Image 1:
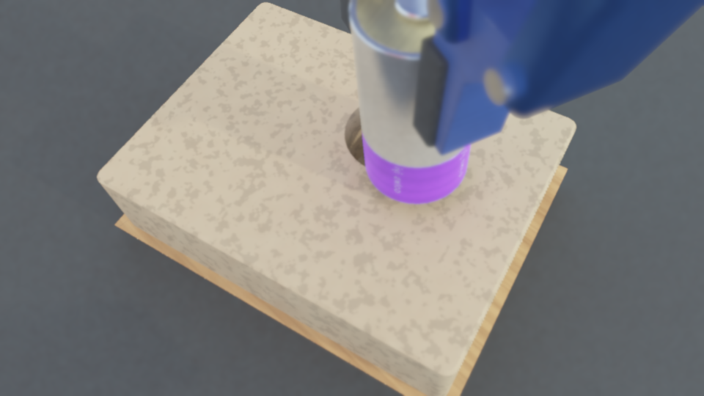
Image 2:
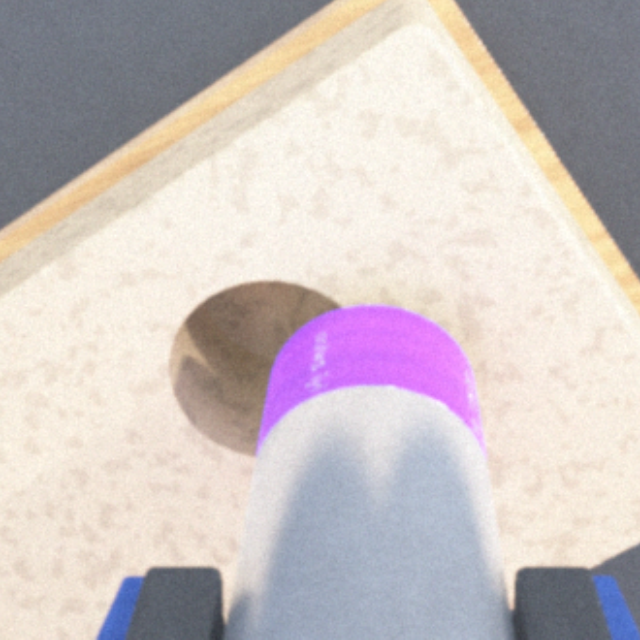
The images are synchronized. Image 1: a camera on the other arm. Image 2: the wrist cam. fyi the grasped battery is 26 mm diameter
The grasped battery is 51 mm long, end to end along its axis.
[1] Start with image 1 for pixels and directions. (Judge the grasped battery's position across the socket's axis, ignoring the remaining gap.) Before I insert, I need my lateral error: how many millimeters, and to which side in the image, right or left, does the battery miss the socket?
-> 6.3 mm, right

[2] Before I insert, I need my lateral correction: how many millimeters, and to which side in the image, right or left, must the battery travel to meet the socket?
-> 6.3 mm, left

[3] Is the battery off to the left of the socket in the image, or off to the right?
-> It's off to the right.

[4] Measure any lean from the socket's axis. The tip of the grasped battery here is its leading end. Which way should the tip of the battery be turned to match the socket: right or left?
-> Left

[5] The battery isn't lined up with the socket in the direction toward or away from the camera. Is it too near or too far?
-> Too near
